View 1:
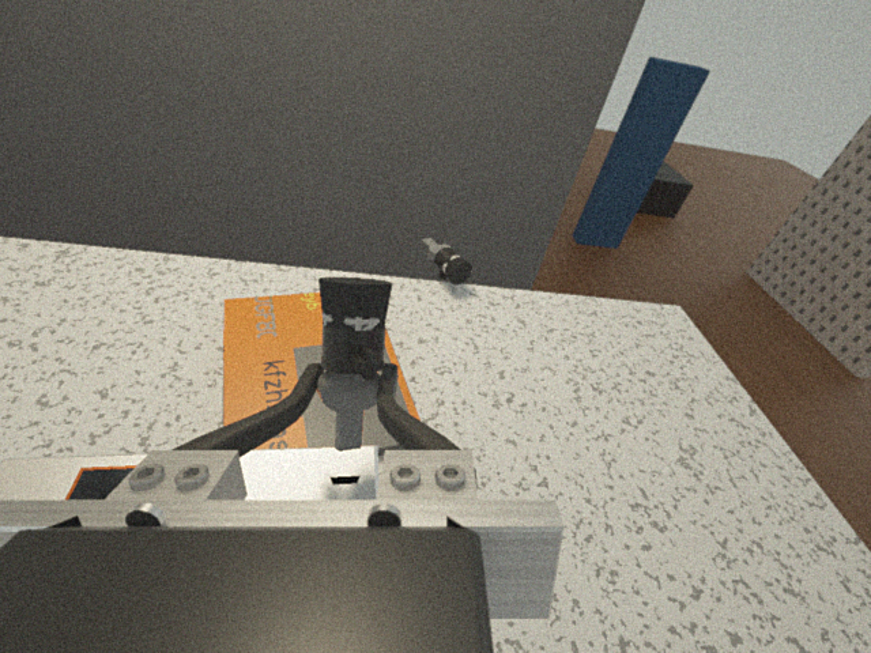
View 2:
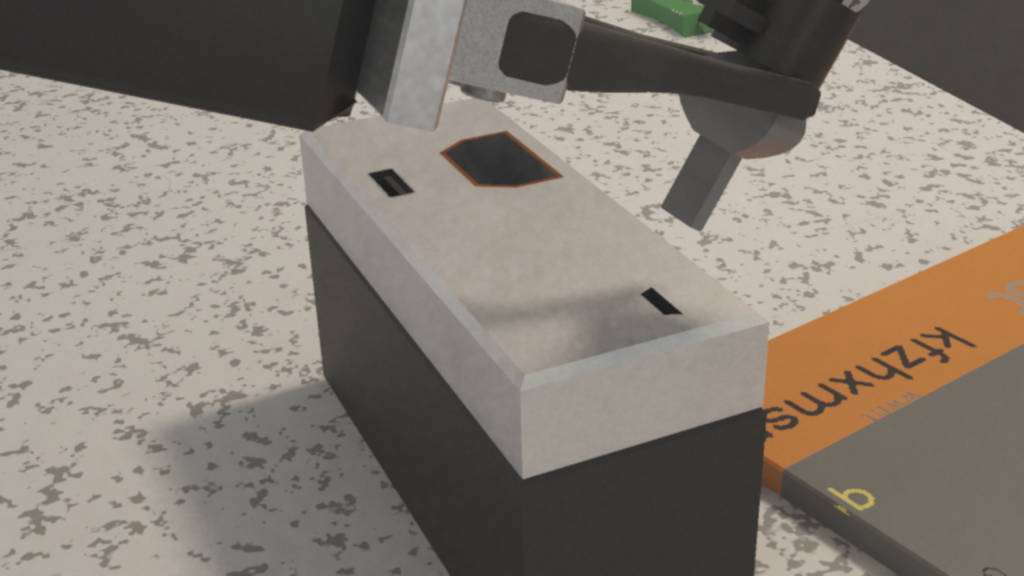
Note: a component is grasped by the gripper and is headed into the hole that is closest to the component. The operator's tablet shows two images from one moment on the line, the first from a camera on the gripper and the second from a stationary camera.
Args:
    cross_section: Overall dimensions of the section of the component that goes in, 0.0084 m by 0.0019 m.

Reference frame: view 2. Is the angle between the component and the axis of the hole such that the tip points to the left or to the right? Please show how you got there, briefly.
Tip at (678, 218)
30 mm back along its center line: (778, 37)
If it were straight, that would be at (685, 24)
The difference has a component of 95.5 px to the right
At about 7.14 px/mm, that's 95.5 / 7.14 = 13.4 mm
Its top leans asin(13.4 / 30) = 27° that way, so its tip points to the left
So: left

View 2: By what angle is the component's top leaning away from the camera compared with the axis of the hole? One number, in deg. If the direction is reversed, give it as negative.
17

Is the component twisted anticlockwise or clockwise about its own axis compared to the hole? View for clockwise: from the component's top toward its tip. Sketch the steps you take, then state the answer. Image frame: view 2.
Across its tip, its midline runs from (660, 206) to (697, 231)
Matched to the hole, that would run from (664, 208) to (692, 229)
So it's rolled about 14° anticlockwise
So: anticlockwise

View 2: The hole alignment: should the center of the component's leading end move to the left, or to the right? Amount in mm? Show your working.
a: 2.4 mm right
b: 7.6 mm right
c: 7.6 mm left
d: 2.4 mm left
Tip at (678, 218), hole at (659, 302)
Gap along the axis ≈ 14.3 mm
Pushed straight in, it lands at (675, 301)
Its miss has a component of 15.9 px to the right
Scale that way ≈ 6.49 px/mm
Offset = 15.9 / 6.49 = 2.4 mm
So: d
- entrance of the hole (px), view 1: (345, 480)
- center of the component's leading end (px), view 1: (349, 448)
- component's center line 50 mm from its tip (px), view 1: (356, 280)
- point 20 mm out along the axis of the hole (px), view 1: (346, 445)
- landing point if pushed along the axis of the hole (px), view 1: (348, 473)
